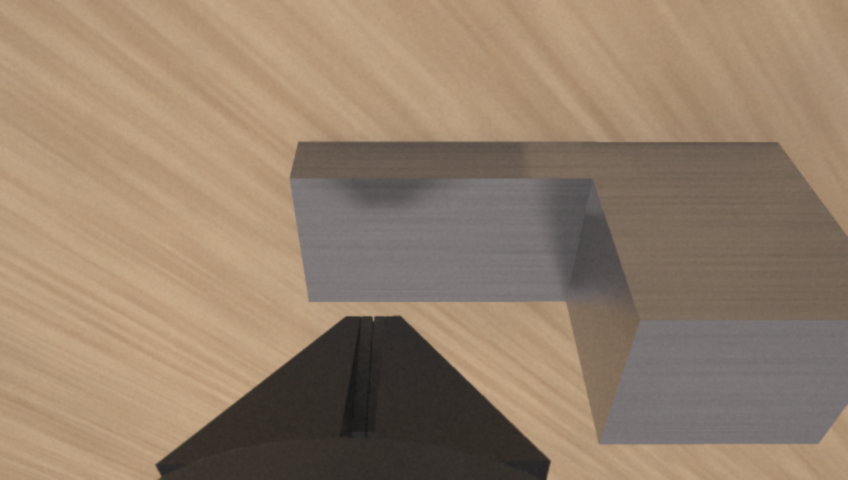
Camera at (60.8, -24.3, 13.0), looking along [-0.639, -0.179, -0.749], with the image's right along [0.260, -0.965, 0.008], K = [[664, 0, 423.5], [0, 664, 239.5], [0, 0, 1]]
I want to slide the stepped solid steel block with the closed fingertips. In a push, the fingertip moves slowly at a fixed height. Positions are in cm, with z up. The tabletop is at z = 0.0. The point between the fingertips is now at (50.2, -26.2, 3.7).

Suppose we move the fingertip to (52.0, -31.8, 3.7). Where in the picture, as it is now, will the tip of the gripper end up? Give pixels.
(657, 318)

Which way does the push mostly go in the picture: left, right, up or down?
right

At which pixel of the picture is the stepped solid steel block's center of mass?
(619, 267)

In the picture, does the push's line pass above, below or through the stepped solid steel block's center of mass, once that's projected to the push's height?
Through it

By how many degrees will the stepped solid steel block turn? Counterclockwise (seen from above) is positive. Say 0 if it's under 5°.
0
